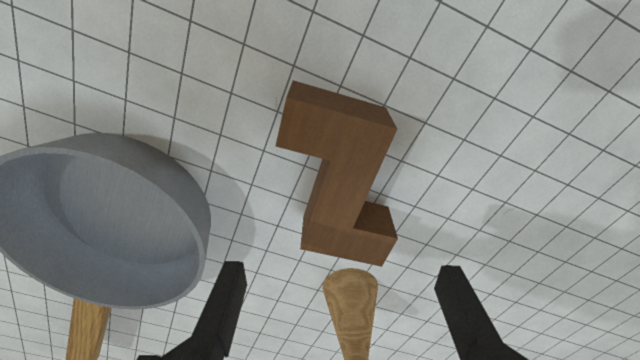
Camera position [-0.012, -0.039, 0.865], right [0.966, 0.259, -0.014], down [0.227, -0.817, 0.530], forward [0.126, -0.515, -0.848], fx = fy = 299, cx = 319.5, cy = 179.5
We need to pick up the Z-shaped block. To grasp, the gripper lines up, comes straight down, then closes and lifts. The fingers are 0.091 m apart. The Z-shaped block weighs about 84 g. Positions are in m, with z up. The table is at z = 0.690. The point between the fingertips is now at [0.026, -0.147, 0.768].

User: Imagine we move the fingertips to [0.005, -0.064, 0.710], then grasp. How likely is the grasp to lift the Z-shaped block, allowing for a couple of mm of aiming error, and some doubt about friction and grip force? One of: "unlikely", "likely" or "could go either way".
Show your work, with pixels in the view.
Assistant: Open fingertips: [251, 61] and [437, 64]
Their height above the table: 0.020 m
Way in: clear.
Between the pads: nothing. They close 0.005 m to the side of it.
Answer: unlikely
